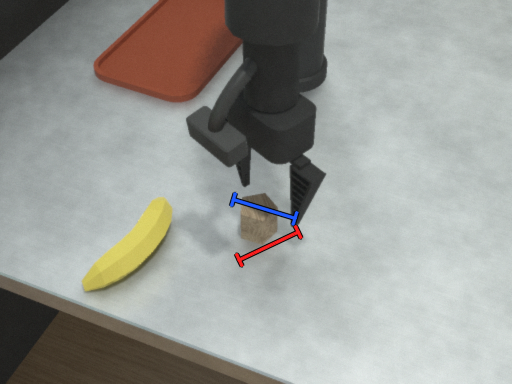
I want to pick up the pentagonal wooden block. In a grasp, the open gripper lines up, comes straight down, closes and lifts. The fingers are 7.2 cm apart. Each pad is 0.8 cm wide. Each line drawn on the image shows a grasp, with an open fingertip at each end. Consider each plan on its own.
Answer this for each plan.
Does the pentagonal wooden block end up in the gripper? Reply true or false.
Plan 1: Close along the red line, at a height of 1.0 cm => false
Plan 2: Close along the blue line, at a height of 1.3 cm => false
